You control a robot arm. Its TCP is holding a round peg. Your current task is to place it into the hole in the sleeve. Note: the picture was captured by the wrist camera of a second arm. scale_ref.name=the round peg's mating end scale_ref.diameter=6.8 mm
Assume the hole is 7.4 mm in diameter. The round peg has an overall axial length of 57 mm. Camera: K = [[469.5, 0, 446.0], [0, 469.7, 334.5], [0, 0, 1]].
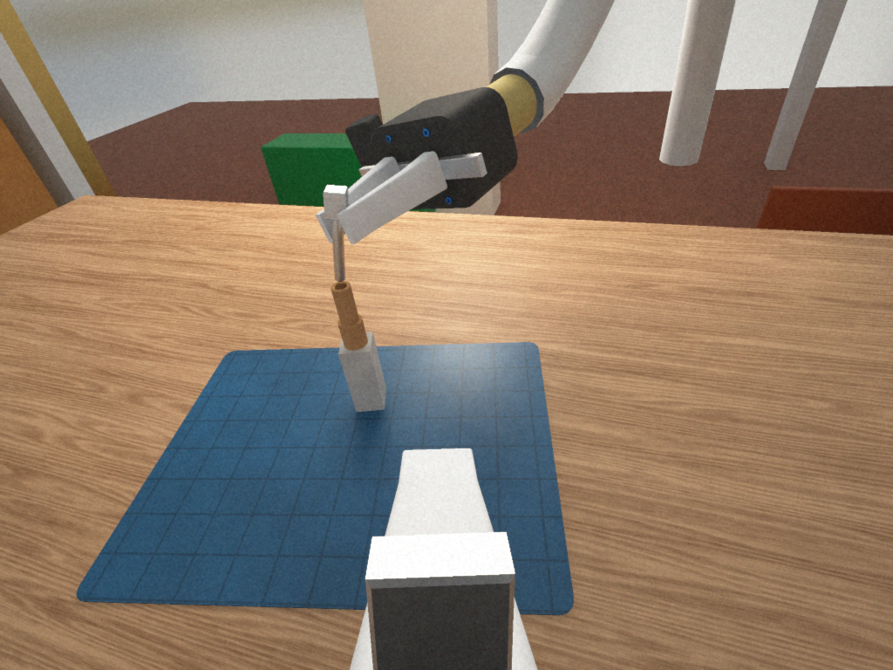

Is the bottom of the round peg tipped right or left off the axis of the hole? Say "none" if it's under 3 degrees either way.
left
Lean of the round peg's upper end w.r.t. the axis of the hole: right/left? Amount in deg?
11 degrees right
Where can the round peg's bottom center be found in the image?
(340, 279)
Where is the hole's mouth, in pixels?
(340, 285)
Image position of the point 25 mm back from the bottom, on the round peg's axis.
(338, 243)
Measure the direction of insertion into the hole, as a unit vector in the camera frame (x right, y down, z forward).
[0.09, 0.77, 0.63]
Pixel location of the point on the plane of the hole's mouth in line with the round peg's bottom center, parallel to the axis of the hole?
(341, 284)
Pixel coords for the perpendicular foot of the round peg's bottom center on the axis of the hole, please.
(339, 281)
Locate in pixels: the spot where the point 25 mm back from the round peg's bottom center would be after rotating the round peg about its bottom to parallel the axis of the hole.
(330, 244)
